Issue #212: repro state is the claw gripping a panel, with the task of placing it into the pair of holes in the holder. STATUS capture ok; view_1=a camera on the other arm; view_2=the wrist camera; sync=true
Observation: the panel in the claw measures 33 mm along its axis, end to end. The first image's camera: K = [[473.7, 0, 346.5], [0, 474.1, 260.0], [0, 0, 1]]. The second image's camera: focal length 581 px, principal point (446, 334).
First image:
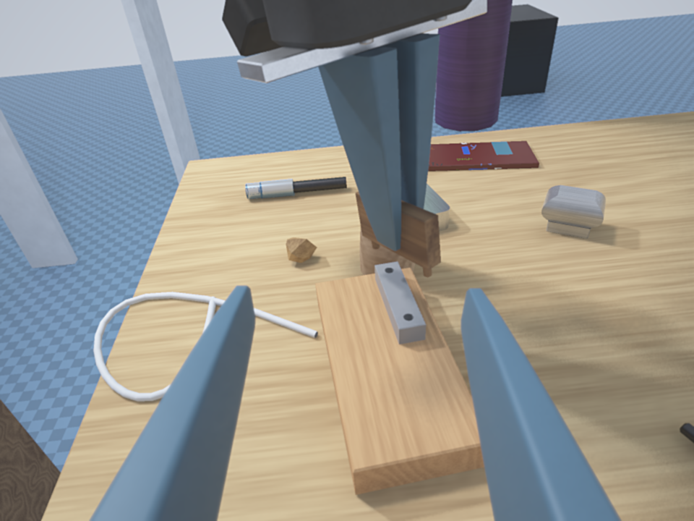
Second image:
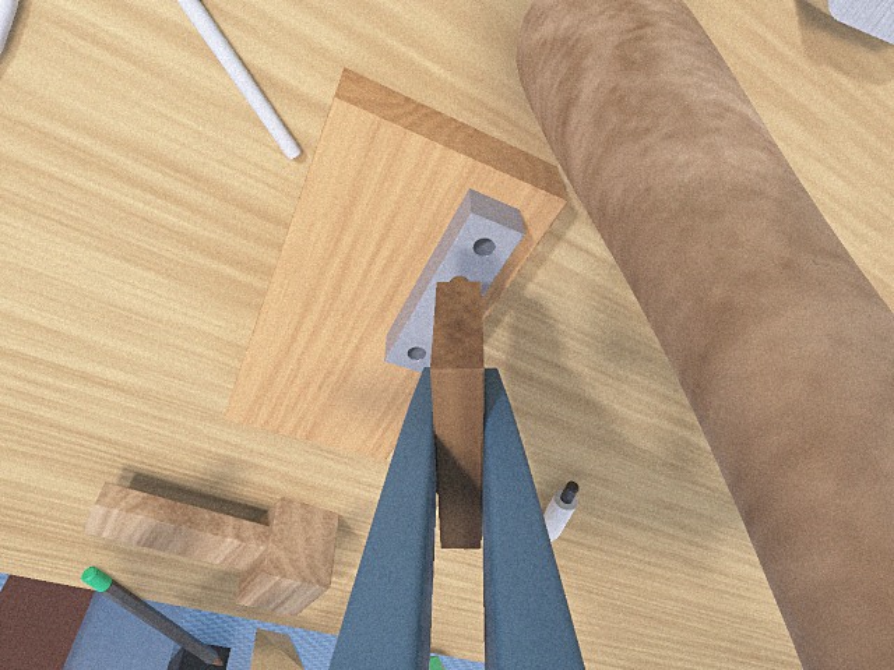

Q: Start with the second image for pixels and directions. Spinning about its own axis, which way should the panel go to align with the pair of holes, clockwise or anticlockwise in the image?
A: It should go clockwise.

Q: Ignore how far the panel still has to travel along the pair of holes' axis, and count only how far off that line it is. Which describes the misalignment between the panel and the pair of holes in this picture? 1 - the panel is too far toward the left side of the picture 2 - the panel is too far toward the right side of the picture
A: 2

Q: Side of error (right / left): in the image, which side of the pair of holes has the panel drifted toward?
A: Right

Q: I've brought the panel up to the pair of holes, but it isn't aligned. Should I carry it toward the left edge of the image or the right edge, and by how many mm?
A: The left edge, 2.6 mm

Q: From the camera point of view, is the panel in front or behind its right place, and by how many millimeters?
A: In front, 1.2 mm

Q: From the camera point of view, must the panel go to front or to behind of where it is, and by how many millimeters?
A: To behind, 1.2 mm

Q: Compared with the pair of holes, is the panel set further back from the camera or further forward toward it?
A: Further forward

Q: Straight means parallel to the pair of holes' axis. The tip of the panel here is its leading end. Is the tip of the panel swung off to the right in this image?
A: Yes.

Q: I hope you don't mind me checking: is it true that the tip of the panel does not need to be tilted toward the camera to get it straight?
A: No
